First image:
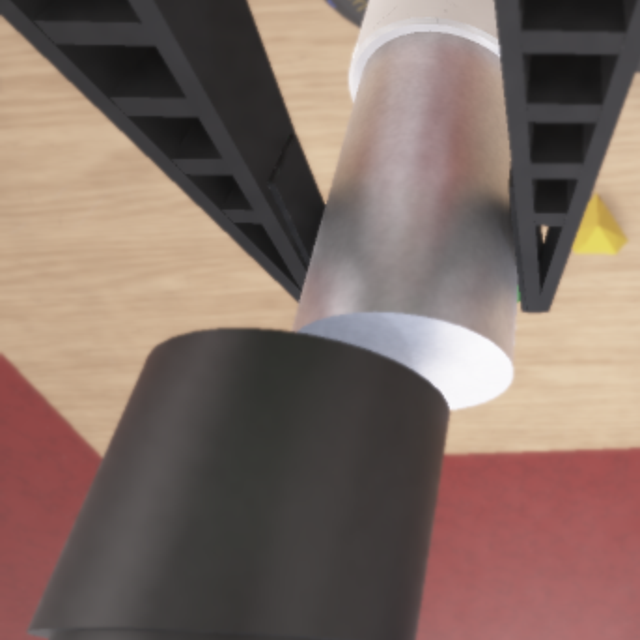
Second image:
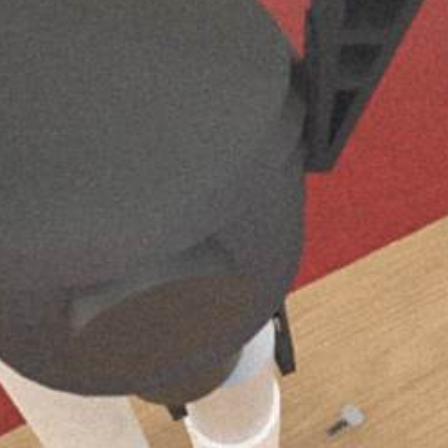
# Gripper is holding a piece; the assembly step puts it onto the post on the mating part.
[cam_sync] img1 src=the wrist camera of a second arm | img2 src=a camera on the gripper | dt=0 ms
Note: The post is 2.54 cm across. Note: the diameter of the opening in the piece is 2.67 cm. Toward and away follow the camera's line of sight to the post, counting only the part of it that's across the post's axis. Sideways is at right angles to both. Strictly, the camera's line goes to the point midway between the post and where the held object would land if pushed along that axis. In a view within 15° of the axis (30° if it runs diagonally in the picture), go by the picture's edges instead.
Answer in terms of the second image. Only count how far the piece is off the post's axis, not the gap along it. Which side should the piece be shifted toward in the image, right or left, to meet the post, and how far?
Right, 9.7 mm
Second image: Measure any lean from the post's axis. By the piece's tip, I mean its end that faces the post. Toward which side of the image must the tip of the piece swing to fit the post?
Left
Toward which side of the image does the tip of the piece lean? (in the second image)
Right
